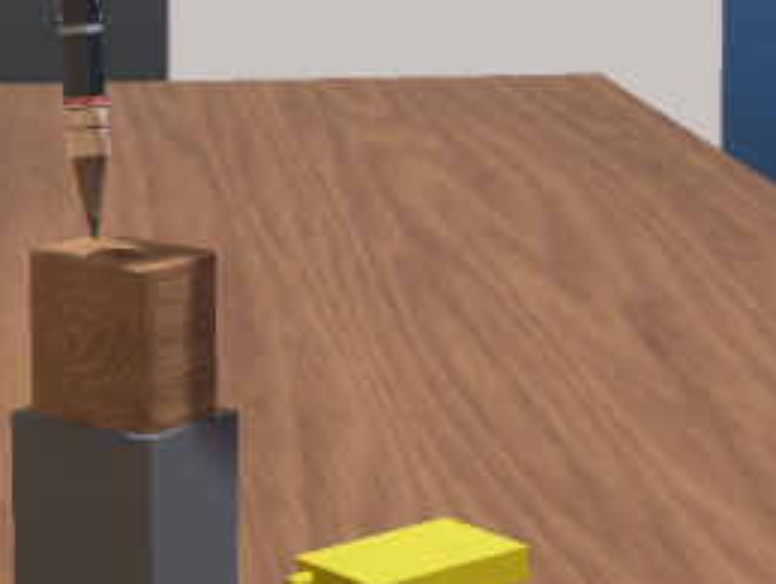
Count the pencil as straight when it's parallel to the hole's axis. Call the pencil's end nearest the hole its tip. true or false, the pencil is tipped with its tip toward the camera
true

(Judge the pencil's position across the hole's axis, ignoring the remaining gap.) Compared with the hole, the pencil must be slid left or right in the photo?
Right

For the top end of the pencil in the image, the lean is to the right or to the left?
left

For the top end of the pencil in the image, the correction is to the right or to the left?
right
